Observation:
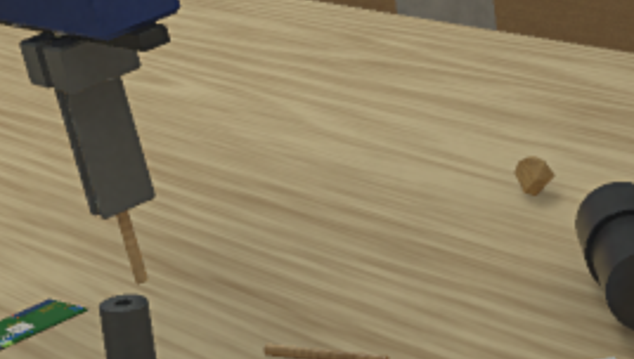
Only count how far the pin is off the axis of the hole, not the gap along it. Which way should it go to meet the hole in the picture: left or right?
Left
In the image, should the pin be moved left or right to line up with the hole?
Left
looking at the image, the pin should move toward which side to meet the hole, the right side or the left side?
the left side
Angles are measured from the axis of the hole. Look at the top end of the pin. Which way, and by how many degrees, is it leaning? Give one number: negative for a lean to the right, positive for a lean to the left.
+8°
